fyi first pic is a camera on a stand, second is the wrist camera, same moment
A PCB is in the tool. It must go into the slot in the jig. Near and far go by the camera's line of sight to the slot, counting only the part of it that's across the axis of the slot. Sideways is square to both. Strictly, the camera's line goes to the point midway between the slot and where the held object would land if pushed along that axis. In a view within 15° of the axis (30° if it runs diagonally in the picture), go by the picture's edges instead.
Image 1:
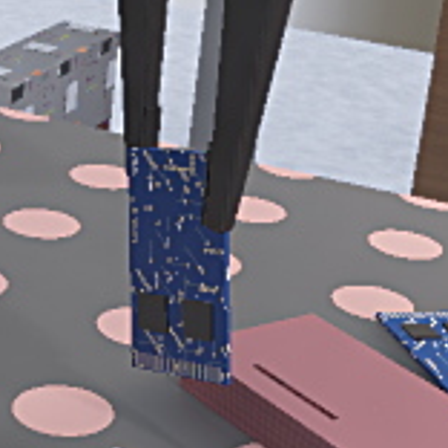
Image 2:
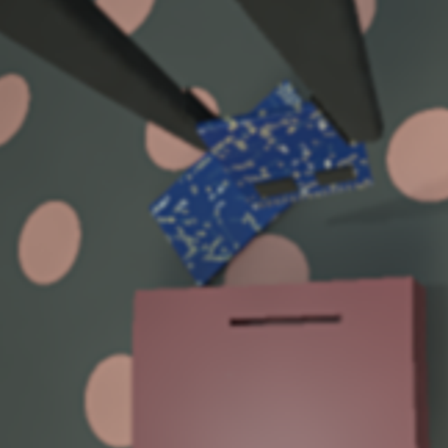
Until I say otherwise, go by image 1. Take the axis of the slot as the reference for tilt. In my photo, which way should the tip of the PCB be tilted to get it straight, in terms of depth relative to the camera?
Away from the camera
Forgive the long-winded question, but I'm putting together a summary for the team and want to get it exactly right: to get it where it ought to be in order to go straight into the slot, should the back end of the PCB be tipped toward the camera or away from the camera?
Toward
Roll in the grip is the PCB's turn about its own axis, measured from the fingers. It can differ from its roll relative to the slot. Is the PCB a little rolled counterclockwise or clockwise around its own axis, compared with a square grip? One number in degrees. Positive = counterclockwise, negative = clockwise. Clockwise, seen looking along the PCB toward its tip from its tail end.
+13.2
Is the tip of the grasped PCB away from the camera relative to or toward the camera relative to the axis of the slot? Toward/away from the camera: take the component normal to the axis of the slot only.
toward
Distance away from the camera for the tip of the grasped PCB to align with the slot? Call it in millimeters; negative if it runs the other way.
+13
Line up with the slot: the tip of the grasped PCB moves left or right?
right
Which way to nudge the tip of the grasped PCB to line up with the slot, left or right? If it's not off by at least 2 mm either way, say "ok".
right
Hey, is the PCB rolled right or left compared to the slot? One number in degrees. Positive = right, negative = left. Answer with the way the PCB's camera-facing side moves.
+11.4
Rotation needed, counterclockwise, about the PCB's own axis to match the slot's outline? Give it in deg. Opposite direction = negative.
-11.4
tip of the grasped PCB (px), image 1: (180, 375)
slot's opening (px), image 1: (294, 391)
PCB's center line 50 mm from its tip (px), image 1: (176, 167)
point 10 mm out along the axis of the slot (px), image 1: (299, 354)
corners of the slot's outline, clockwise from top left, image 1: (251, 365), (257, 364), (339, 418), (332, 420)
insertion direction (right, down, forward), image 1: [-0.11, 0.95, 0.29]
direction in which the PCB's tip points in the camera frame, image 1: [0.02, 1.00, 0.08]
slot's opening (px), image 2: (283, 320)
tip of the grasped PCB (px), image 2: (312, 194)
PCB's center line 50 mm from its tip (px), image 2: (278, 120)
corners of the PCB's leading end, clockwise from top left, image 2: (252, 203), (372, 179), (373, 185), (253, 209)
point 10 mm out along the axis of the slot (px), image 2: (266, 313)
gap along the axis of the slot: 6 mm
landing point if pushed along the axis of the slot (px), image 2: (321, 201)
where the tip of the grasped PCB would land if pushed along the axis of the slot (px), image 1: (177, 398)
